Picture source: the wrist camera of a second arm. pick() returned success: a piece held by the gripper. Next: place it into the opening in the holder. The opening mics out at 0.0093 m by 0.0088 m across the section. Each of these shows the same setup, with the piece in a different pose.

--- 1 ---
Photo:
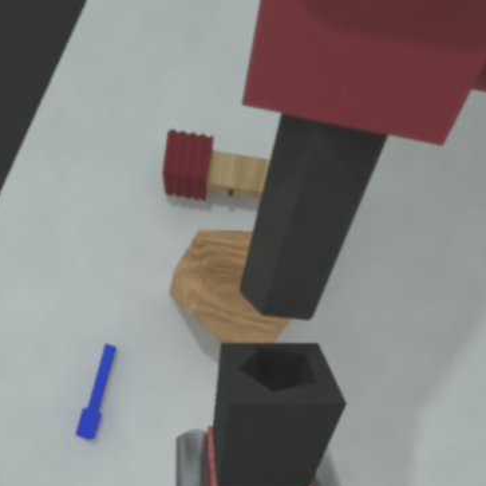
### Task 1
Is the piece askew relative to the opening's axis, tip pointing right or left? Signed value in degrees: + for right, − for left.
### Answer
-7
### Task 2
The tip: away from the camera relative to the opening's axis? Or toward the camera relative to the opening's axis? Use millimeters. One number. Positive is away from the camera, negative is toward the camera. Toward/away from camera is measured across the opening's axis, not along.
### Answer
+3
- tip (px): (278, 302)
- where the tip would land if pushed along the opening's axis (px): (268, 352)
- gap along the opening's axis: 6 mm

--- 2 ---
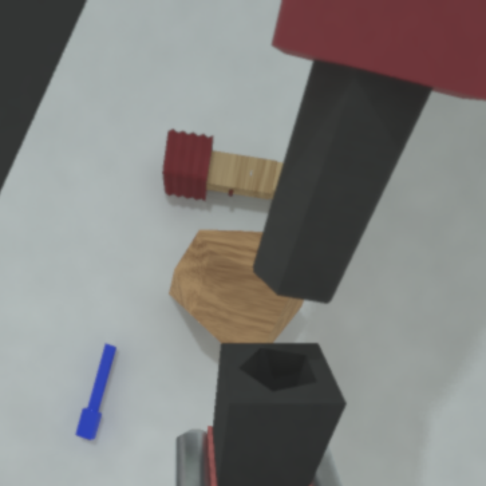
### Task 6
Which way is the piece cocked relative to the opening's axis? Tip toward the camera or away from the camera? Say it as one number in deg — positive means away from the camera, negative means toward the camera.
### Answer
-3
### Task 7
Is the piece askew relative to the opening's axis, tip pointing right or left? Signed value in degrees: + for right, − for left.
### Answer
-9
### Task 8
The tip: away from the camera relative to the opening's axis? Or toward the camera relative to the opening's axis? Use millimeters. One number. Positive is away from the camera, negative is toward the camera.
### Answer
+2
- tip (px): (294, 284)
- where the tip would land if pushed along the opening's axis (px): (276, 359)
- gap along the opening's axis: 9 mm

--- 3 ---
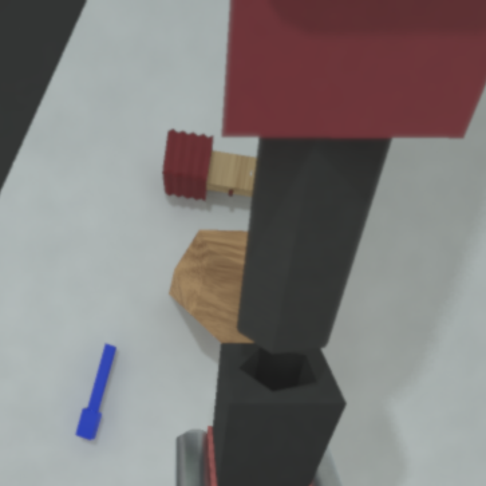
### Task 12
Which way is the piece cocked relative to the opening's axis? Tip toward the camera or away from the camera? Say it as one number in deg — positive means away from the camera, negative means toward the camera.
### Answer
-3
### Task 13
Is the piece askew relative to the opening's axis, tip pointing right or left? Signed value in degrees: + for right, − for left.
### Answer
+1
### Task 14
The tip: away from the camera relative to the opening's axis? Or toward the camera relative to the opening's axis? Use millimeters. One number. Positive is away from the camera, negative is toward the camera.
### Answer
-4
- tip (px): (282, 334)
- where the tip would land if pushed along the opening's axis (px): (271, 384)
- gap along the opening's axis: 6 mm

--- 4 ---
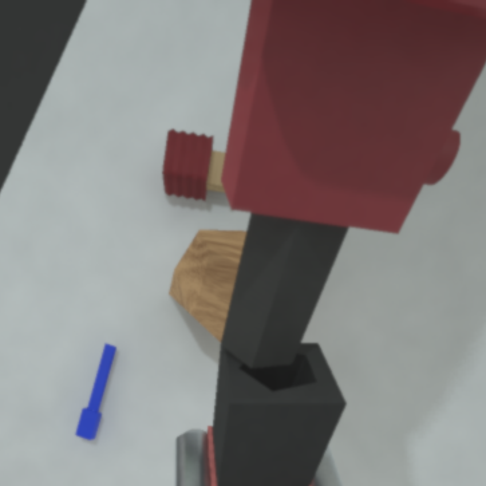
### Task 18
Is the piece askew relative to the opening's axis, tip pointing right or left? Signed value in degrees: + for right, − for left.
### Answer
-7
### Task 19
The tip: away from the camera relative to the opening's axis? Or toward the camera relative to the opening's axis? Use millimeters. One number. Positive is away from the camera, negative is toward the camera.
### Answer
+2
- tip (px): (257, 349)
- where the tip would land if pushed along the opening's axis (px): (256, 354)
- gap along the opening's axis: 1 mm

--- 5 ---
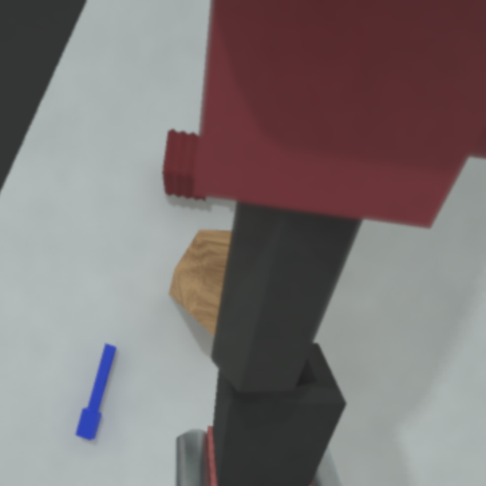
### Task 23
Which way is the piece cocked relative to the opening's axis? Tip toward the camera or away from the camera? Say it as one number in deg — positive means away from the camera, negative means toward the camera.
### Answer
+1
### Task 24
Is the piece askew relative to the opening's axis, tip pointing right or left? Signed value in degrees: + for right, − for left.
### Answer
-5
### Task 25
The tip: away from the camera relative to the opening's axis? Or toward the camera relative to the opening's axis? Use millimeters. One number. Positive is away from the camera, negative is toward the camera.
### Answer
-7
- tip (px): (255, 368)
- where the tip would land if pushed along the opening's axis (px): (250, 396)
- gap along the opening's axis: 4 mm

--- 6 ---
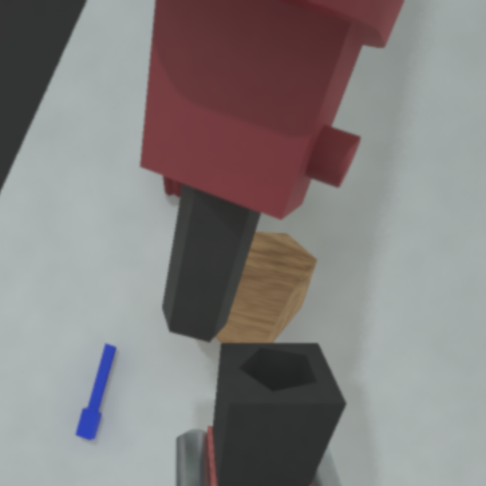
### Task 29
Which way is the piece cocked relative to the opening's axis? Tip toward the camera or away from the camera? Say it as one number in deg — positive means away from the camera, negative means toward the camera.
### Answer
-2
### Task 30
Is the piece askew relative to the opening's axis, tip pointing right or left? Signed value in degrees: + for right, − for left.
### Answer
-11
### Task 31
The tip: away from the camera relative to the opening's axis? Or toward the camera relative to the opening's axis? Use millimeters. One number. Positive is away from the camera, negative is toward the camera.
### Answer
+7
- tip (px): (192, 324)
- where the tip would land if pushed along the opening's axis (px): (192, 331)
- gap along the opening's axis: 1 mm
